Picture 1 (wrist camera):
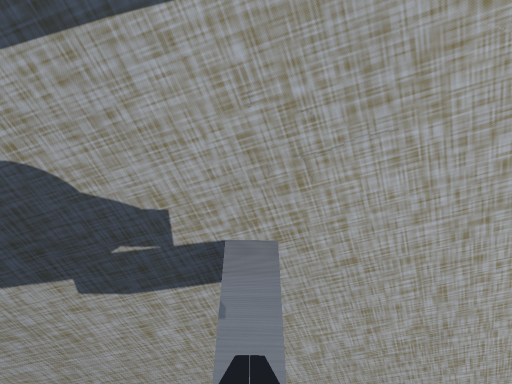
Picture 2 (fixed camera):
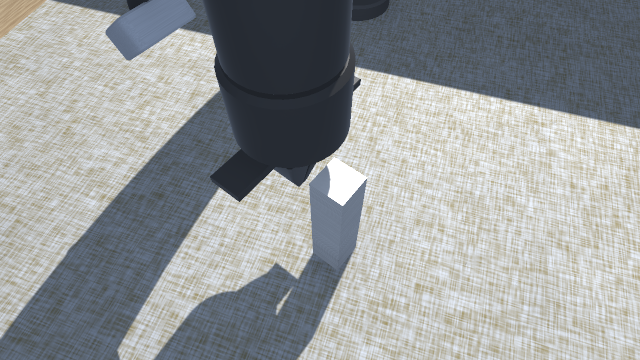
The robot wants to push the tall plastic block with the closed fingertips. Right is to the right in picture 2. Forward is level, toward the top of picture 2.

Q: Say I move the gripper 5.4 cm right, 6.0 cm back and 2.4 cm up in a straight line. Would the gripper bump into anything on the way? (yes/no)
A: yes
